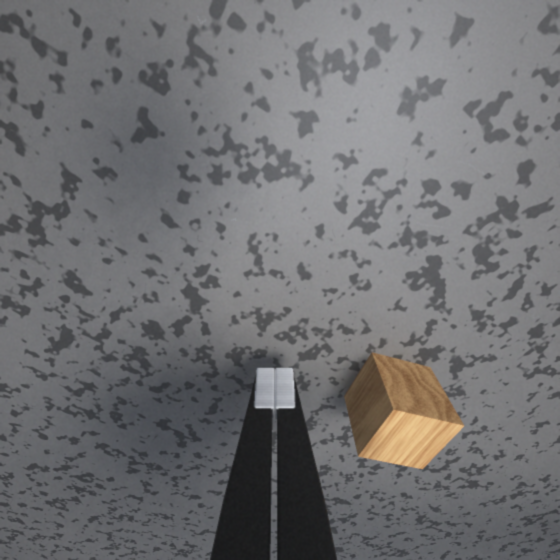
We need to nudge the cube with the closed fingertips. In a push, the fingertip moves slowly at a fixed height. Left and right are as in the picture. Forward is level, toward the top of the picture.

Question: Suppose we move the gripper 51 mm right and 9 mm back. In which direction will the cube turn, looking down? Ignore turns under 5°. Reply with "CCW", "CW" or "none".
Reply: CW

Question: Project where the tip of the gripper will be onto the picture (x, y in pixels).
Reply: [382, 386]

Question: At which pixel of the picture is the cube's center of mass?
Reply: [396, 409]

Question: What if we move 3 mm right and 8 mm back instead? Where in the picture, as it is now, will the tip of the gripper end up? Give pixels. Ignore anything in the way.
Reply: [282, 385]
